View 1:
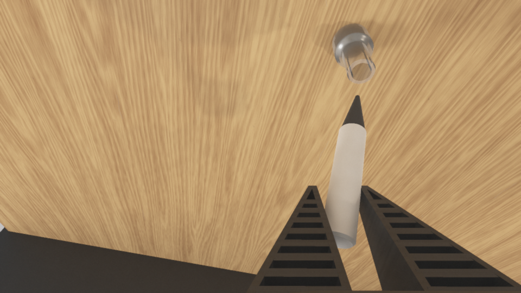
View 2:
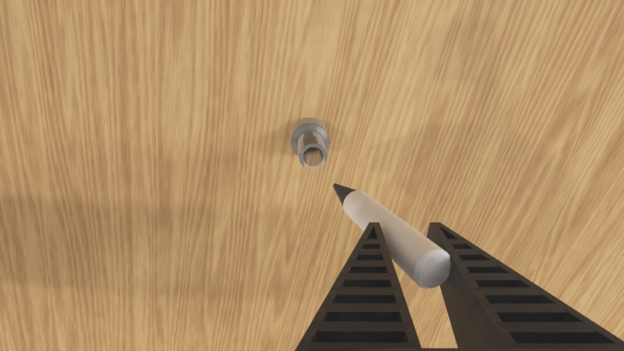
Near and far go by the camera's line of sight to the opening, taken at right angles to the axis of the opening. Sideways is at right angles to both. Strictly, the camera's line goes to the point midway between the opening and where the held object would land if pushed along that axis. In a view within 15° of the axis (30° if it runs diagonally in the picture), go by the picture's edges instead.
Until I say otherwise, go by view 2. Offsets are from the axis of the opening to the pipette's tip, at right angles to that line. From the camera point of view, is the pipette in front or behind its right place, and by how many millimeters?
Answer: Behind, 5.8 mm
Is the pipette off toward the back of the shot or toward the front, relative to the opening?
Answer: Toward the back
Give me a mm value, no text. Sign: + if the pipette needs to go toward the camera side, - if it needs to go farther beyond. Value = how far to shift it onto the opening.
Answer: 5.8
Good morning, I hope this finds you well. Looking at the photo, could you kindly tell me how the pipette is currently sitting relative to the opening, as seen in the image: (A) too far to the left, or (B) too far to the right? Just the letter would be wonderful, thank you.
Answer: B
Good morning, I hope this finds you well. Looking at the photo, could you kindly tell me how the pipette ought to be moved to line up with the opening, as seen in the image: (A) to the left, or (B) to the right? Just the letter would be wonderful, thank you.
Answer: A
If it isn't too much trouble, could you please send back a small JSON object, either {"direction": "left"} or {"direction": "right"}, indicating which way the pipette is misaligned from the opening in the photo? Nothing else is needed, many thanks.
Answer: {"direction": "right"}
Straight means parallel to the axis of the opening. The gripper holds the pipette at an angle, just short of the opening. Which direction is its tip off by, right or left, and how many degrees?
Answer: Left, 13.8 degrees
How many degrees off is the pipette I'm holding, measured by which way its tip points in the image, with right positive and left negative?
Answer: -13.8°
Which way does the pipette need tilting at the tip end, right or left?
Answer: Right
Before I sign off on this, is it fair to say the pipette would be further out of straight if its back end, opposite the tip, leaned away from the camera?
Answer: No
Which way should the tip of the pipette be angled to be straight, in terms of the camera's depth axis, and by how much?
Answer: Toward the camera, 3.6°
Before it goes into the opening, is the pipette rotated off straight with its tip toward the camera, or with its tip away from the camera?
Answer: It's rotated with its tip away from the camera.
